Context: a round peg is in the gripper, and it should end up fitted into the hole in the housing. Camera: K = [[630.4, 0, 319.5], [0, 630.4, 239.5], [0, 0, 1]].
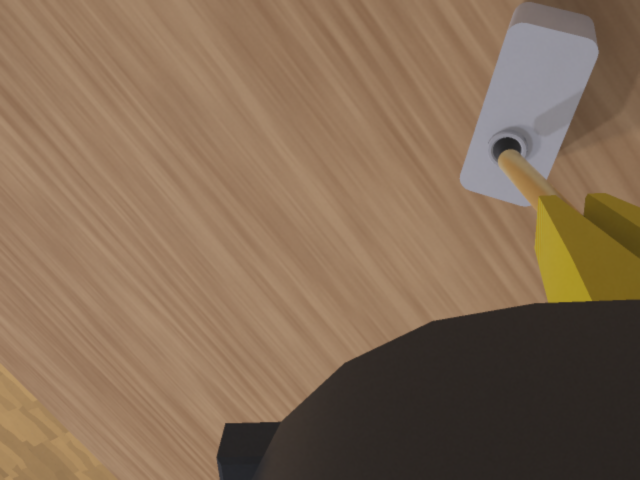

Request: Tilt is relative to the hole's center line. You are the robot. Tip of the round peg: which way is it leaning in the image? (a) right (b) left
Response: b
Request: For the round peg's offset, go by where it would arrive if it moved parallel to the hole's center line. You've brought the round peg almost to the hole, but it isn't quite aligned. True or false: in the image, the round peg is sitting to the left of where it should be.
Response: False
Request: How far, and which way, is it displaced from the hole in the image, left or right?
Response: 1.1 mm right
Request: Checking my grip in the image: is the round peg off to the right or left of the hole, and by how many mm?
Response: Right, 1.1 mm
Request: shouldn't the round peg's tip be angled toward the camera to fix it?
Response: yes
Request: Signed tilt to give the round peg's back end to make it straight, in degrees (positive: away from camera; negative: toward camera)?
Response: +10°
